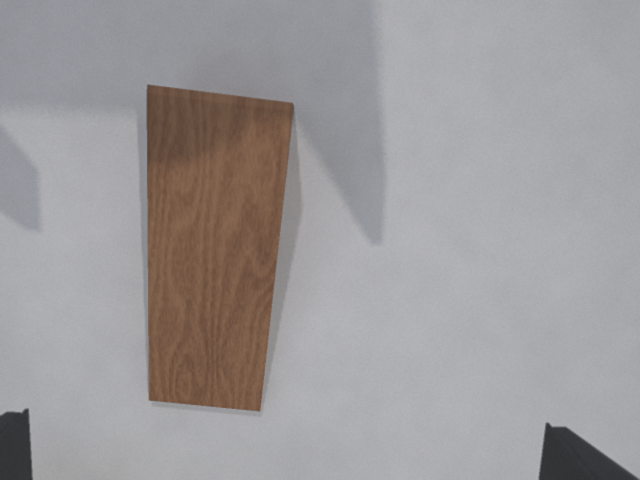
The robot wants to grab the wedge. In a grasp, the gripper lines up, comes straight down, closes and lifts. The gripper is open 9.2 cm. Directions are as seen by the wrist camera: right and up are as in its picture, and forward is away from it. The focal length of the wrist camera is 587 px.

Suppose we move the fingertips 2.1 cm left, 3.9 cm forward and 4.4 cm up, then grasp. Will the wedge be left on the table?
Yes

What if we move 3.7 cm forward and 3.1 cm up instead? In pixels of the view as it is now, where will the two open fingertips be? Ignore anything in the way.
(106, 271) and (483, 285)

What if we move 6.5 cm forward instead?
(142, 372) and (456, 381)

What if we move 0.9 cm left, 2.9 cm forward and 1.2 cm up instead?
(54, 355) and (452, 367)

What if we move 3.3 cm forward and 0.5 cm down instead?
(100, 425) and (488, 435)
